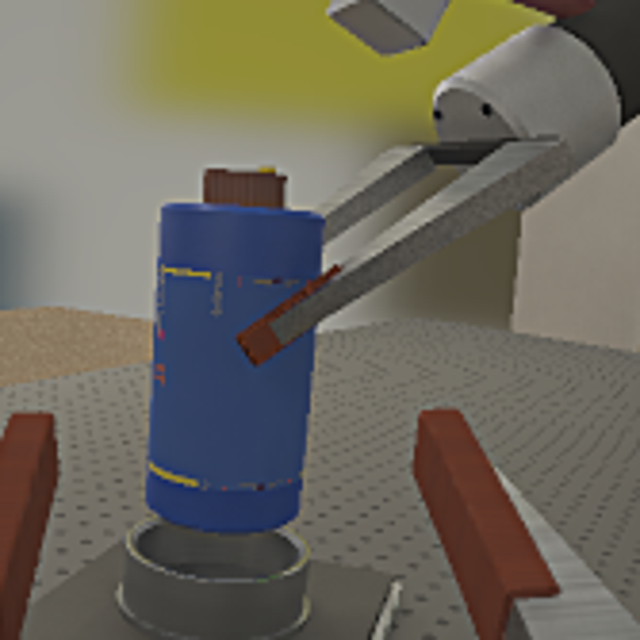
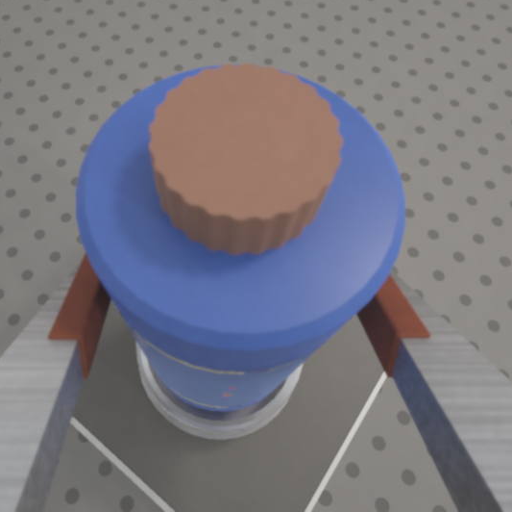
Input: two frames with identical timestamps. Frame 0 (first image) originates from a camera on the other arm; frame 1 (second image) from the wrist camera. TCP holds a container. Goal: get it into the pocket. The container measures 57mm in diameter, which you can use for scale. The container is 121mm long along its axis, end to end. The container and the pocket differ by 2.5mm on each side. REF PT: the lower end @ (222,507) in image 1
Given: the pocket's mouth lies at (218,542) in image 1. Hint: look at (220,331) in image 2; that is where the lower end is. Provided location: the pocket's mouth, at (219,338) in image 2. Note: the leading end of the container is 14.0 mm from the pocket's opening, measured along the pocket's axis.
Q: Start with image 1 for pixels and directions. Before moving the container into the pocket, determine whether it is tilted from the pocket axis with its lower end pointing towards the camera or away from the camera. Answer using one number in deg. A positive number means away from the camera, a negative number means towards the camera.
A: 0
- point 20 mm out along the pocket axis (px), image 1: (222,492)
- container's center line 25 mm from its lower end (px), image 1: (227,442)
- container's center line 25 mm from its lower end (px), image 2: (222,314)
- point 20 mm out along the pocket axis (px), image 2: (221,326)
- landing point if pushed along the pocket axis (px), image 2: (218,340)
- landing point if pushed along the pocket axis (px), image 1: (219,542)
